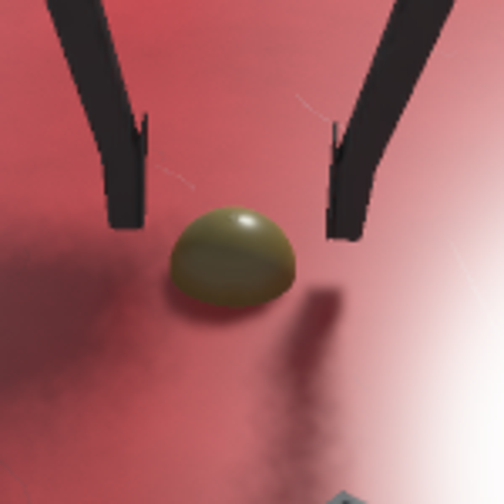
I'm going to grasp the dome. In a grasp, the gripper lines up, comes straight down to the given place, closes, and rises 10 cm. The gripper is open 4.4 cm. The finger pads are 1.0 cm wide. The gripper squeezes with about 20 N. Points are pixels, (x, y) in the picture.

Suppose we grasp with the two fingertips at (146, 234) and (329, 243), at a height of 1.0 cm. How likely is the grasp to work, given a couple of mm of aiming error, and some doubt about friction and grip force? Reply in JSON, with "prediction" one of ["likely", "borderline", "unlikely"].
{"prediction": "unlikely"}
